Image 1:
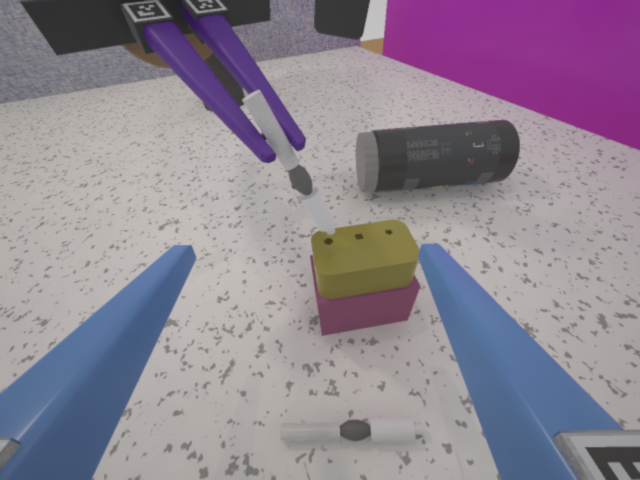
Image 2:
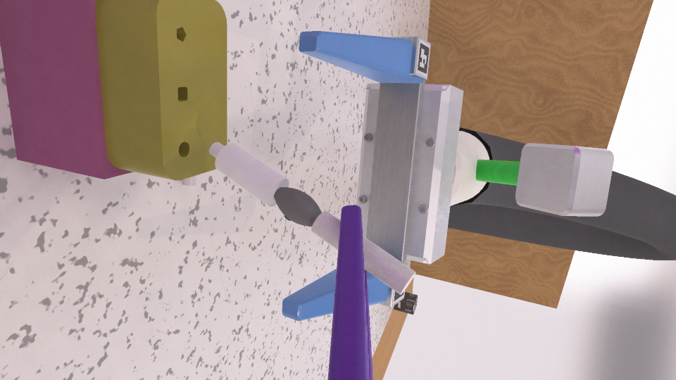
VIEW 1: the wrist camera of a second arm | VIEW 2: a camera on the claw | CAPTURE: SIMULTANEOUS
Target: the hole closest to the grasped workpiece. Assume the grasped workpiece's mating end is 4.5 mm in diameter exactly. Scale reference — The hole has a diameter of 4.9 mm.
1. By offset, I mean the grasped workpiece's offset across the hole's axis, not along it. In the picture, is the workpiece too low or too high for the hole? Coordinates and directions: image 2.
It's too high in the picture.

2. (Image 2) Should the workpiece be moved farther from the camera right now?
No

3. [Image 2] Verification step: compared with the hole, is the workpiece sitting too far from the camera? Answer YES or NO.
YES

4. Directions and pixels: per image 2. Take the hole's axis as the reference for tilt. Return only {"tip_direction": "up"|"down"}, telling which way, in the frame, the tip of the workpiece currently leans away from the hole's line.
{"tip_direction": "up"}

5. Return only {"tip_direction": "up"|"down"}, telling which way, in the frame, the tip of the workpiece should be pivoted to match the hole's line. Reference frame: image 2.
{"tip_direction": "down"}
